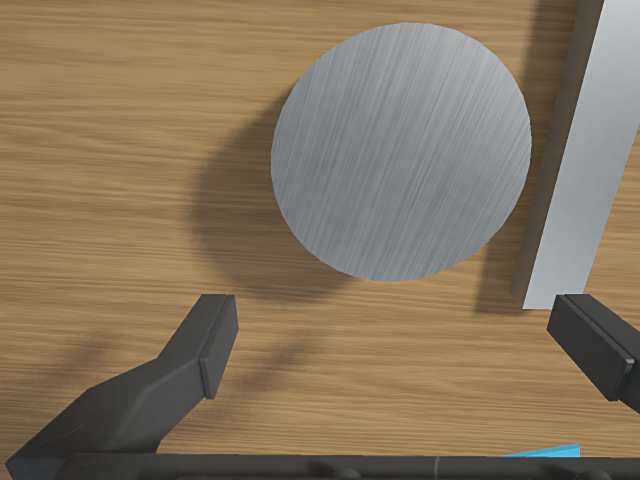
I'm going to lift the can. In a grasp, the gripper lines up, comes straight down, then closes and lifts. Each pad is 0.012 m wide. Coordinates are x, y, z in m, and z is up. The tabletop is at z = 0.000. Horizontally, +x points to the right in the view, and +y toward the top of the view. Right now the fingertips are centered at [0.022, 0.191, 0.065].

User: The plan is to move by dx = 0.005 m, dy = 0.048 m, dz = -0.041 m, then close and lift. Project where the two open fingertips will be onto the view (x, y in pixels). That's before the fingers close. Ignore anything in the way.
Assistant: [264, 127] and [533, 125]

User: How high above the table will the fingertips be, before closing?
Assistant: 0.024 m

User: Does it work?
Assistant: Yes

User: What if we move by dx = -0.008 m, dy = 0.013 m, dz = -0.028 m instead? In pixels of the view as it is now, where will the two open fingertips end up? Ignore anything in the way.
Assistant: [230, 235] and [492, 234]

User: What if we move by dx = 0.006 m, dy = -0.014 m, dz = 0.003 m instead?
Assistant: [260, 356] and [566, 357]

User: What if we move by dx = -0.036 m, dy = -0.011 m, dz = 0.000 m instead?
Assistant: [126, 340] and [423, 341]

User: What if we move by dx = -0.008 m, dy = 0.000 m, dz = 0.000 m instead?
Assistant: [210, 311] and [522, 311]
